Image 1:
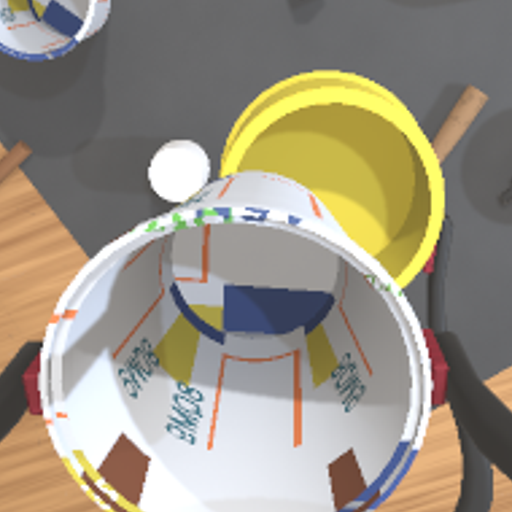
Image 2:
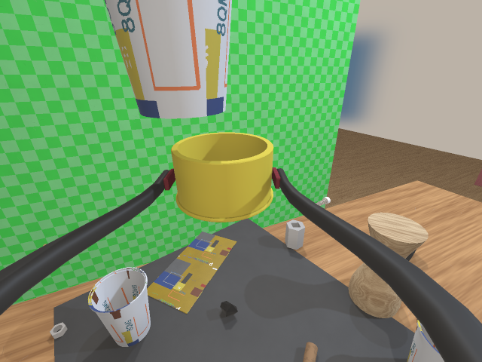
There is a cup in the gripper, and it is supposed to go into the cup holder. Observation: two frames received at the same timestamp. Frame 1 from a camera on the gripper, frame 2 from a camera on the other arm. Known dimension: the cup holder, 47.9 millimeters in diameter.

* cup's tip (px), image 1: (255, 260)
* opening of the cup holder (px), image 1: (330, 209)
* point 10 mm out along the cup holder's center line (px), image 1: (332, 219)
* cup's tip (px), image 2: (184, 110)
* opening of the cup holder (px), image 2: (222, 144)
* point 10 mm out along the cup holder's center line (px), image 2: (222, 126)
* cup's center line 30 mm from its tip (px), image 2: (175, 33)
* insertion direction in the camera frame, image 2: [0.01, 0.89, 0.45]
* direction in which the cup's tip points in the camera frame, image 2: [0.01, 0.89, 0.45]
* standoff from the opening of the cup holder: 19 mm
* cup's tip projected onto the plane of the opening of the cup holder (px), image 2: (189, 150)
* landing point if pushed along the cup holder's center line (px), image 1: (258, 237)

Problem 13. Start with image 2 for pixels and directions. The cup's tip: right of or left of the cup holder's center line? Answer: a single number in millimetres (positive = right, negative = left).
-18

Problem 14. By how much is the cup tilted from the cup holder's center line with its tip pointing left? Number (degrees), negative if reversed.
0

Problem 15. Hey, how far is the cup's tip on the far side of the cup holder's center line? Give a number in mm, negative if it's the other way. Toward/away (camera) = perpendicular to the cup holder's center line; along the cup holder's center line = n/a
-6

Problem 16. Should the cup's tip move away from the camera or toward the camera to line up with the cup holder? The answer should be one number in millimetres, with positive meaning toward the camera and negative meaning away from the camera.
-6
